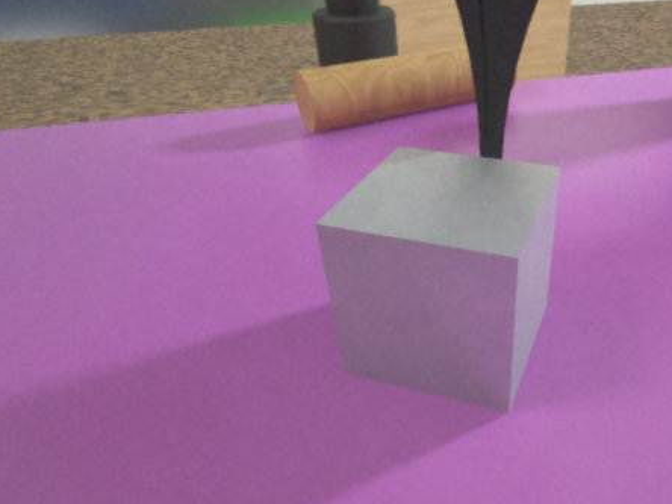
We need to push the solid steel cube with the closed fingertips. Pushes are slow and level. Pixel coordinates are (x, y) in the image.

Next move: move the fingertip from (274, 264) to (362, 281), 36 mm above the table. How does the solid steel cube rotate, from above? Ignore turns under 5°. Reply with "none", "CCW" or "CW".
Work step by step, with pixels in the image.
In the image, it goes mostly right.
The center of mass is at (450, 271). Projected to the push's height, it's at (450, 255).
The push's line passes below the center of mass.
Pushing right, below the center of mass, turns it counterclockwise.
Answer: CCW
